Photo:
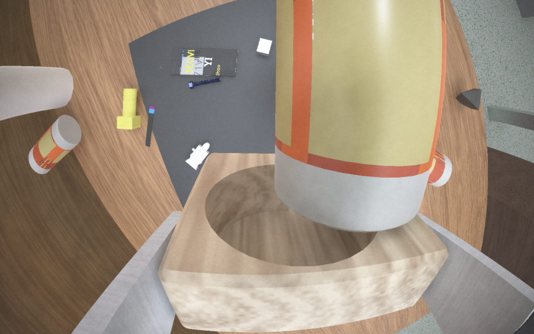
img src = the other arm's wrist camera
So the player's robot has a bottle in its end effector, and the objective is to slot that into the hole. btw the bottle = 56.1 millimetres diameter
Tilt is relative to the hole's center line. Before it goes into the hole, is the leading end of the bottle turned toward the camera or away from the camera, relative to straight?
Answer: toward
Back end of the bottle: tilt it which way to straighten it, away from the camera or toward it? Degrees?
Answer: Toward the camera, 2°
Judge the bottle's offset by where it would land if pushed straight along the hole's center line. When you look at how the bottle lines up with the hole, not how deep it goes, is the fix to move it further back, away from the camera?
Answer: No
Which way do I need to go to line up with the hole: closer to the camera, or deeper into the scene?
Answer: Closer to the camera.
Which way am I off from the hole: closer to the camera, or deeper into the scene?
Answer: Deeper into the scene.
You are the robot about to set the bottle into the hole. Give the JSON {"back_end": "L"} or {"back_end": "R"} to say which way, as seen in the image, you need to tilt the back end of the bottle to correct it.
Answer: {"back_end": "R"}
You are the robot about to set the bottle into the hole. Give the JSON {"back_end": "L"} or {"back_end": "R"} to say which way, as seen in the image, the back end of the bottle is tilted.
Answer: {"back_end": "L"}
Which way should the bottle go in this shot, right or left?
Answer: It should go left.
